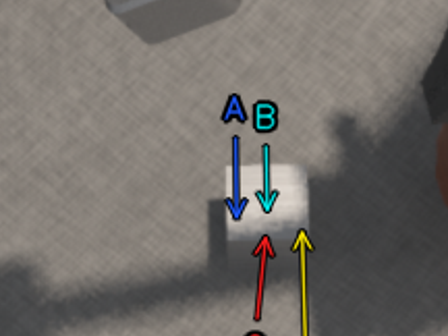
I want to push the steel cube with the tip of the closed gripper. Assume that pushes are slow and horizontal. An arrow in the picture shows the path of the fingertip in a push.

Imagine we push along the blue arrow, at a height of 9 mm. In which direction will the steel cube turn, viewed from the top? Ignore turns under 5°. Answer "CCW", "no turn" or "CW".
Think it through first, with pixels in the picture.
The push goes from (235, 137) to (236, 217).
In the picture, it goes mostly down.
The center of mass is at (267, 217). Projected to the push's height, it's at (267, 224).
The push's line passes left of the center of mass.
Pushing down, left of the center of mass, turns it counterclockwise.
Answer: CCW
